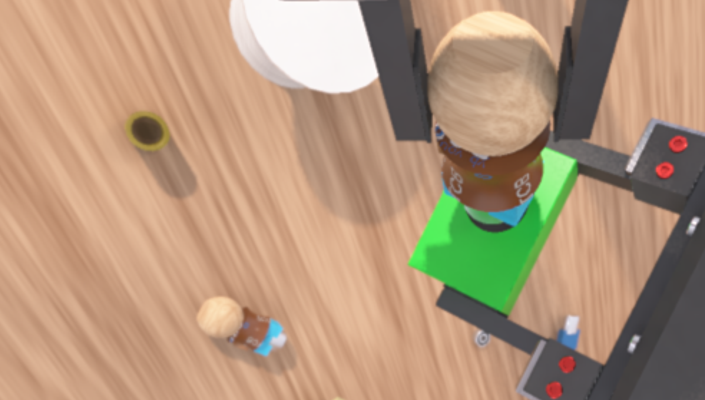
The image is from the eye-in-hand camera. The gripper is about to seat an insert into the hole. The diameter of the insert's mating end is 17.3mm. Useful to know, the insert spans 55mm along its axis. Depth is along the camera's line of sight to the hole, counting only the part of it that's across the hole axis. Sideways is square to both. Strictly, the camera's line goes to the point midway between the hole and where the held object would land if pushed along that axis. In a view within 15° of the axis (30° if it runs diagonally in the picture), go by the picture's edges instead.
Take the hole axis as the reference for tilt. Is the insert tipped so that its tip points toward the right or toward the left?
Its tip points toward the left.
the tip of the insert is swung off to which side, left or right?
left
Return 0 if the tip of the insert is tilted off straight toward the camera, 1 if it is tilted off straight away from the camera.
0
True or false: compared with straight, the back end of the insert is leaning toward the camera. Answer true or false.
false
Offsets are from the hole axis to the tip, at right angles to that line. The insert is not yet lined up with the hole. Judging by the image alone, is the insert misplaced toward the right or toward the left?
Toward the left
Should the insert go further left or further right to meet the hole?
right
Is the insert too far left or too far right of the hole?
left
